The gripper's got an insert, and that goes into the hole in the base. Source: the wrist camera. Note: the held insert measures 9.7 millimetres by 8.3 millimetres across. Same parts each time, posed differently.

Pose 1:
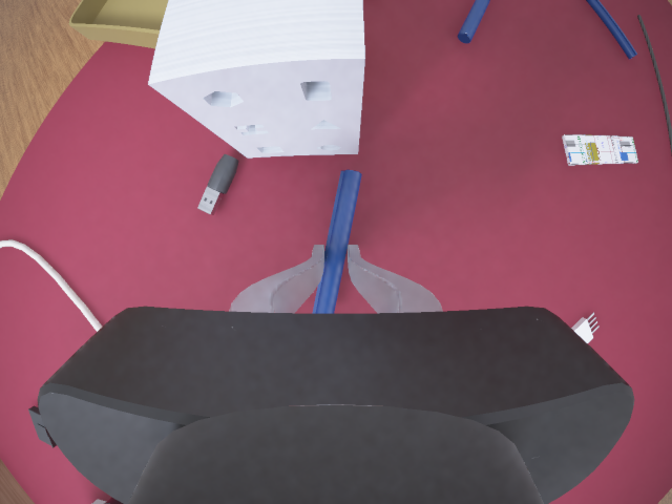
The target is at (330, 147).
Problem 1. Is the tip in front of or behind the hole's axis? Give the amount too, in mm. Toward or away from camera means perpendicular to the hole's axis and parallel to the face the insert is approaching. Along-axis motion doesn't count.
11 mm behind
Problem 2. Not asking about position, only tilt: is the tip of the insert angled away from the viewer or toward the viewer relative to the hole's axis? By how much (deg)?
2° away
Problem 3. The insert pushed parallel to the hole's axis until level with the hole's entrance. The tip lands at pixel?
(353, 154)

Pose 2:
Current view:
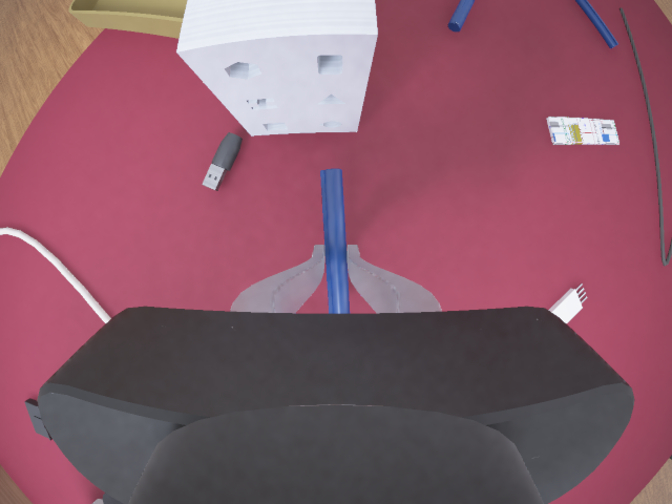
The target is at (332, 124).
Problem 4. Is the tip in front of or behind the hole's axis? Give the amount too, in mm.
0 mm
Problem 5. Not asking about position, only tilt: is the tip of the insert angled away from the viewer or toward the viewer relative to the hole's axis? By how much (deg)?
3° toward
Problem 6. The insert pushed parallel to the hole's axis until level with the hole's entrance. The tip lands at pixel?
(332, 124)

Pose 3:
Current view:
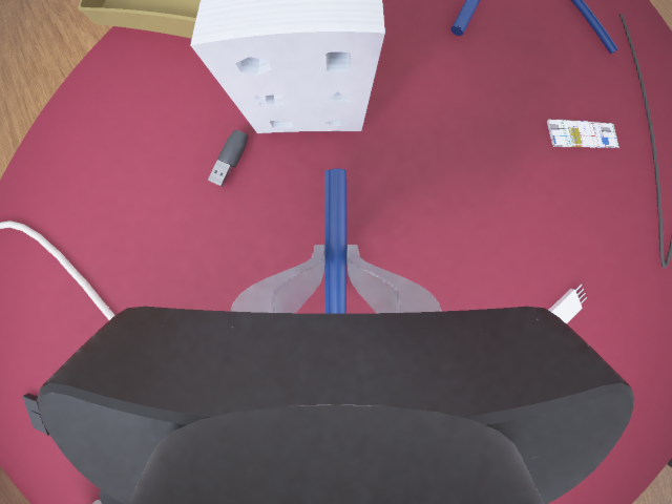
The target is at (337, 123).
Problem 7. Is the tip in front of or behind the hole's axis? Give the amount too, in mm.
0 mm
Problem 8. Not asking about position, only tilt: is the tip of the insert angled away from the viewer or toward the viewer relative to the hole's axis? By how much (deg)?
0°
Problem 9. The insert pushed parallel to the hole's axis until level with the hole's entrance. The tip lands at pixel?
(337, 123)

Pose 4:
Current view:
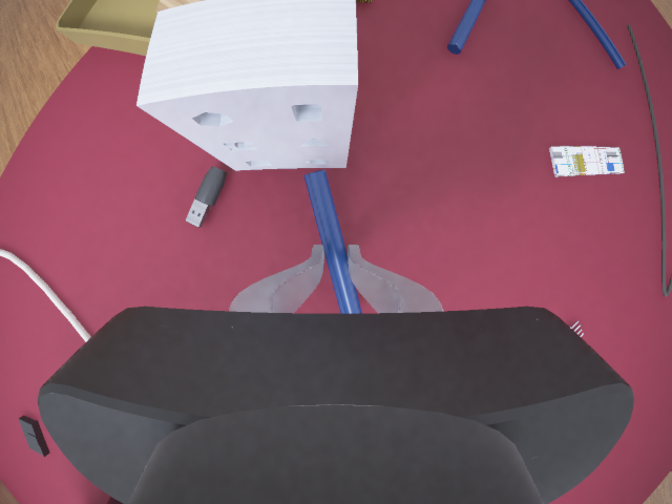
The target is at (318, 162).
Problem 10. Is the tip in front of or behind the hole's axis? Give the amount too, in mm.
5 mm behind
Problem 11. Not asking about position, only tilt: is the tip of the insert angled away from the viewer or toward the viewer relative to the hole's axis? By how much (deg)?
6° toward
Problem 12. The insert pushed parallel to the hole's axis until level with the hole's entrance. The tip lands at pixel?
(316, 164)

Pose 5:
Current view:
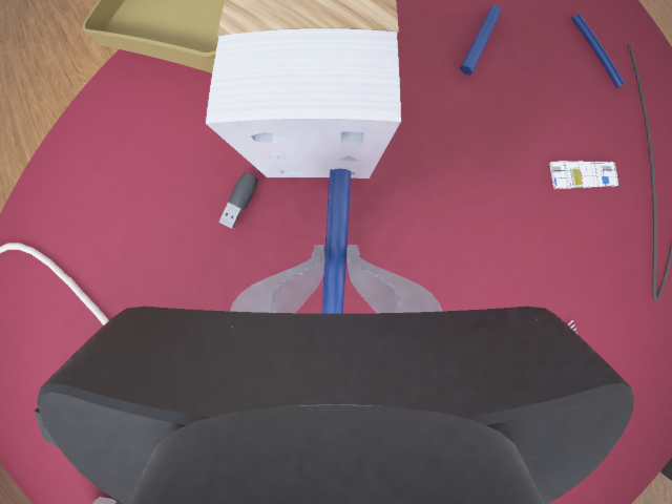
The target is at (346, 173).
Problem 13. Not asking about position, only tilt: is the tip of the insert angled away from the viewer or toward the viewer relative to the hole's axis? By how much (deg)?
0°
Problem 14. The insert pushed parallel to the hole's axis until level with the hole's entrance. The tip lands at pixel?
(341, 169)

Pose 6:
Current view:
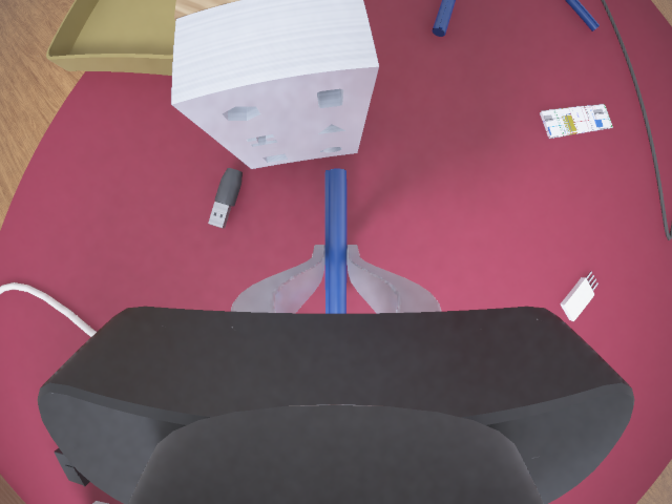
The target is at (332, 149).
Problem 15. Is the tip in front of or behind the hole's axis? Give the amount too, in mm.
2 mm behind
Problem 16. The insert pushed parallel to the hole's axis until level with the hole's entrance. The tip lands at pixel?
(334, 150)

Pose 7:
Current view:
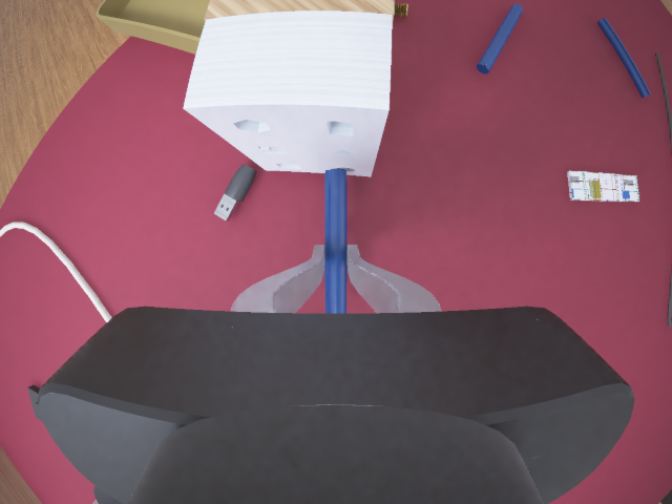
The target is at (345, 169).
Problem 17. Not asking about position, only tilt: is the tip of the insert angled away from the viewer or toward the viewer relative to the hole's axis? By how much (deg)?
0°
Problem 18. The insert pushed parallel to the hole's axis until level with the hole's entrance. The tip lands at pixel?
(337, 169)

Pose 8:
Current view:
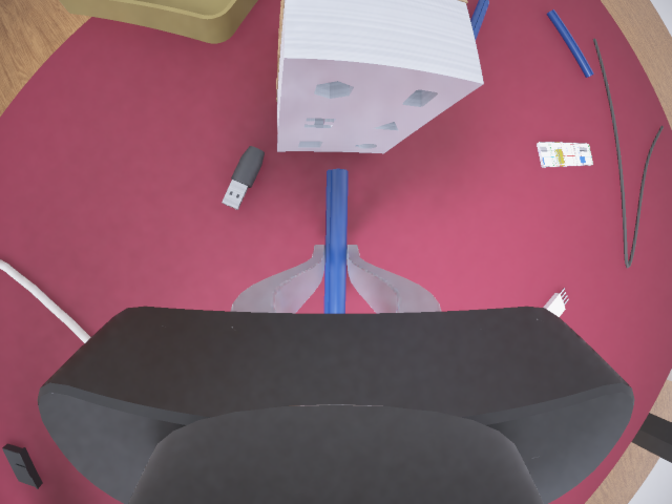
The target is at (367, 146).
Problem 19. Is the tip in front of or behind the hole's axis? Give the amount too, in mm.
1 mm behind
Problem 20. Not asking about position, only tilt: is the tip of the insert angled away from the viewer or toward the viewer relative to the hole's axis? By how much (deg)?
2° away
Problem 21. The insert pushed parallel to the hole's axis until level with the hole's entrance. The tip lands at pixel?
(338, 147)
